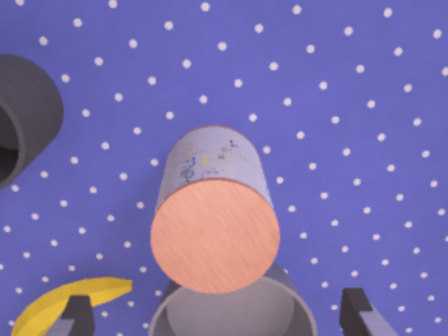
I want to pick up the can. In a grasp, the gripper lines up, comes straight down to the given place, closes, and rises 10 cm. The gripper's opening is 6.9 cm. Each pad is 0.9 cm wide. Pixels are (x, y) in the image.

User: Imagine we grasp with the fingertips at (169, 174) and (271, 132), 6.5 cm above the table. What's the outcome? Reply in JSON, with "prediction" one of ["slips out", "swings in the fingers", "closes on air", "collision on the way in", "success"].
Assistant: {"prediction": "collision on the way in"}
